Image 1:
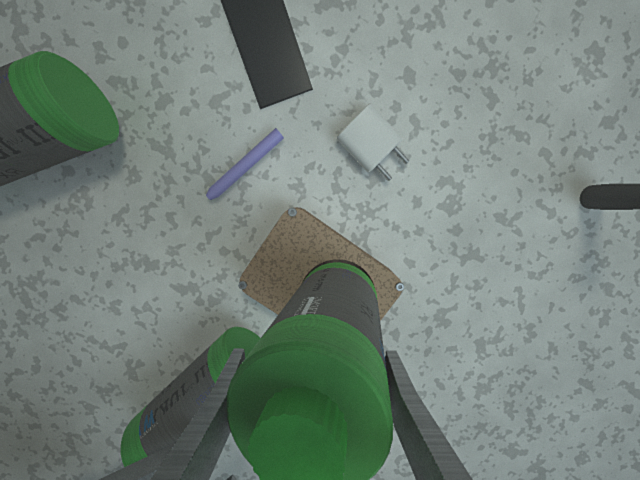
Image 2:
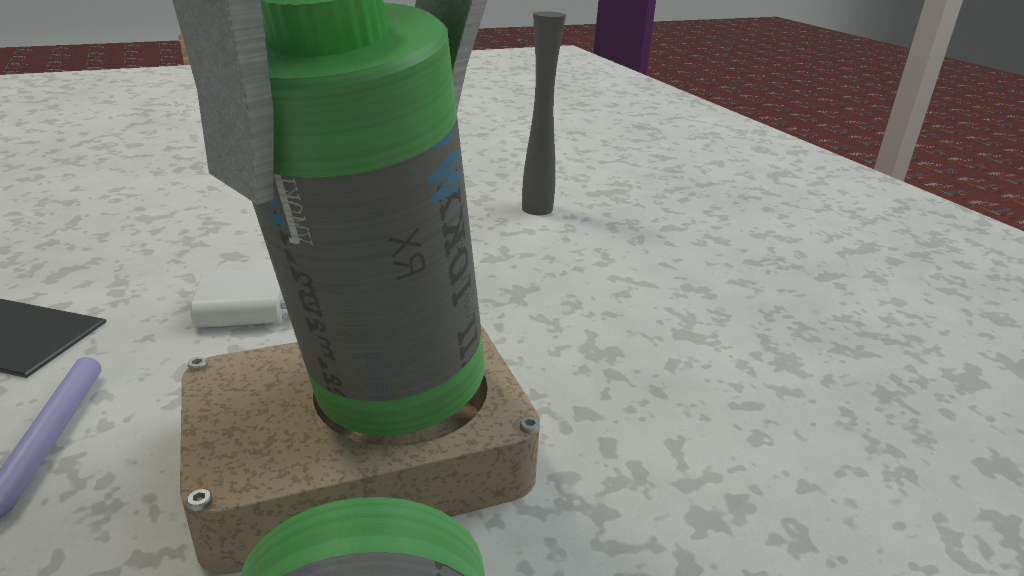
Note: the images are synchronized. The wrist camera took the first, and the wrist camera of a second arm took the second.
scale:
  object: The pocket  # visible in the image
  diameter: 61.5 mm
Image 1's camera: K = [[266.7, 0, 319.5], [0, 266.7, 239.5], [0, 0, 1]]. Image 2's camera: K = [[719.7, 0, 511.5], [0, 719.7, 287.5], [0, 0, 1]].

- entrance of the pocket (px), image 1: (337, 296)
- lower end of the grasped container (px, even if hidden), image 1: (338, 299)
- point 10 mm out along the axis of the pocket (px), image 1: (338, 301)
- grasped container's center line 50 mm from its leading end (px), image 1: (329, 330)
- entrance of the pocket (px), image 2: (401, 387)
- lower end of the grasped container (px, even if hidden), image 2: (401, 373)
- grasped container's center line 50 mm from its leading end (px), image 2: (376, 258)
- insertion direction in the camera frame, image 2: [-0.04, 0.87, 0.49]
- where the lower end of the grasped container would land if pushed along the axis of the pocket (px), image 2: (401, 387)
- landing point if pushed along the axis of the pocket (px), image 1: (337, 296)
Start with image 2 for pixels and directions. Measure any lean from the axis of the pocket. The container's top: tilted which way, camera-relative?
Toward the camera.
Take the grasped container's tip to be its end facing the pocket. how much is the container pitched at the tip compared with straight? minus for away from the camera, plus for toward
-7°
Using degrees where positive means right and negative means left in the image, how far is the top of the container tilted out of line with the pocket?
-7°
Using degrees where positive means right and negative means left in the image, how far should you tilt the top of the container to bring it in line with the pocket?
7°
